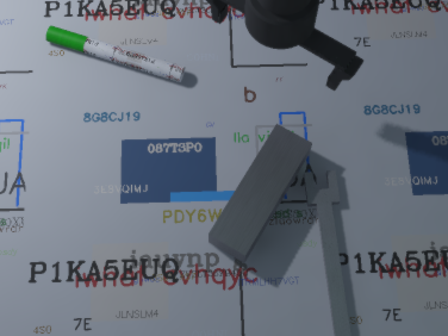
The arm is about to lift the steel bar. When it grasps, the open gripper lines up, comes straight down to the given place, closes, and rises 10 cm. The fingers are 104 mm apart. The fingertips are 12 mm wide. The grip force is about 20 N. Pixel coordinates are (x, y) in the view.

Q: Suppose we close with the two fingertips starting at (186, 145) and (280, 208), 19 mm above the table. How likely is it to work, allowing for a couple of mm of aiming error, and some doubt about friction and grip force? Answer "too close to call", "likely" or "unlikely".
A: likely
